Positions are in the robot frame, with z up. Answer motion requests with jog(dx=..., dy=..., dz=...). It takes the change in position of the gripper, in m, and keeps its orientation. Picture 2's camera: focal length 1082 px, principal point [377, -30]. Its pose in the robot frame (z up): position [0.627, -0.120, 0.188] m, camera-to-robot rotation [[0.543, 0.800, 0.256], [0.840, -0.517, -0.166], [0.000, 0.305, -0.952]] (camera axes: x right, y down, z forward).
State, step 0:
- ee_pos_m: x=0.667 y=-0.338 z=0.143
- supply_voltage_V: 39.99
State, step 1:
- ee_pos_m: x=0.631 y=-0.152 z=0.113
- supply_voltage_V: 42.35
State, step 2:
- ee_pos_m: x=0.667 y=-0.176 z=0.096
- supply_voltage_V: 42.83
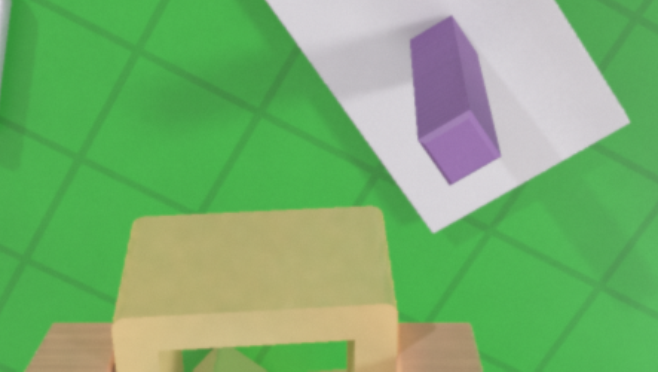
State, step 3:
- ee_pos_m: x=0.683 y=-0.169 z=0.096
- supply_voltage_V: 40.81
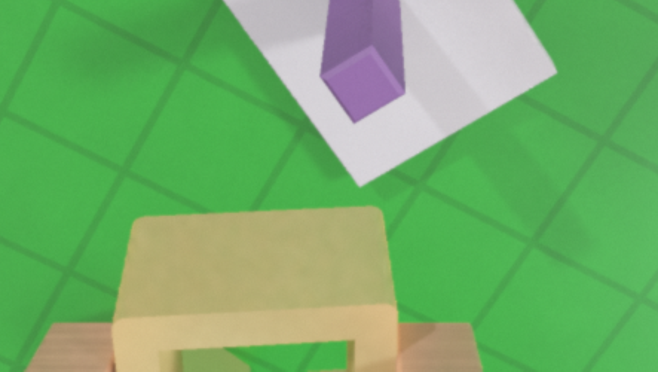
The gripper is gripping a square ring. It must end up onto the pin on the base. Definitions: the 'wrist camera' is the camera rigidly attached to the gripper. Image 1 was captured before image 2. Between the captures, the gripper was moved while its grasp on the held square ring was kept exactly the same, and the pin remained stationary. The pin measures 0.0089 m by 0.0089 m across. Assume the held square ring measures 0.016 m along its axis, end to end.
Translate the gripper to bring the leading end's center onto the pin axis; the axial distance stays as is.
jog(dx=-0.002, dy=0.014, dz=0.000)

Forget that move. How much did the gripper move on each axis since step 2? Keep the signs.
x=0.016 y=0.007 z=0.000
